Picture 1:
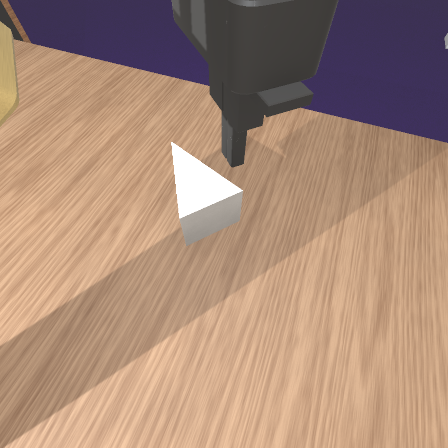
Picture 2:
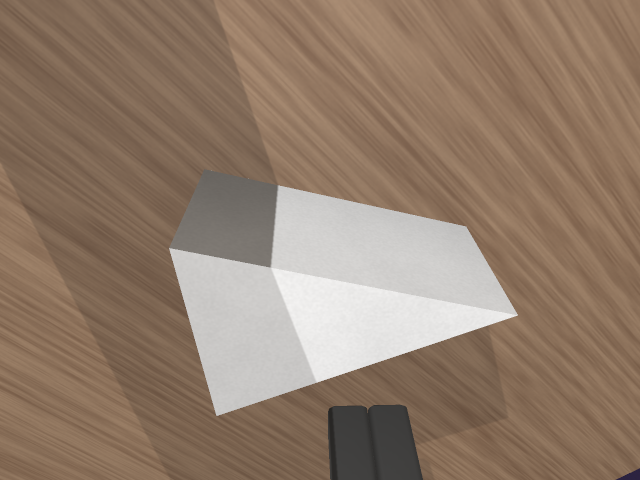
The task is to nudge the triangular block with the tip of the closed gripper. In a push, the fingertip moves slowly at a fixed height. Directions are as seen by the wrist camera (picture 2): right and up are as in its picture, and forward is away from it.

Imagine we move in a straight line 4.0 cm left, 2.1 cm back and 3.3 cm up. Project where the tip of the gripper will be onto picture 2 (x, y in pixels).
[190, 297]

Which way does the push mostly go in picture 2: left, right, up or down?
left

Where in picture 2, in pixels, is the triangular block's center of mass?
[302, 280]

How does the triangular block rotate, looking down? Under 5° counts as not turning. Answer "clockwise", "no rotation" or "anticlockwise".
clockwise
